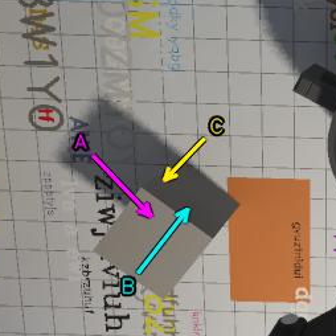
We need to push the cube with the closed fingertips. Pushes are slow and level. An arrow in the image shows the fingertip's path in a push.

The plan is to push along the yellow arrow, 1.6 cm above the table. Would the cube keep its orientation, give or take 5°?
No.
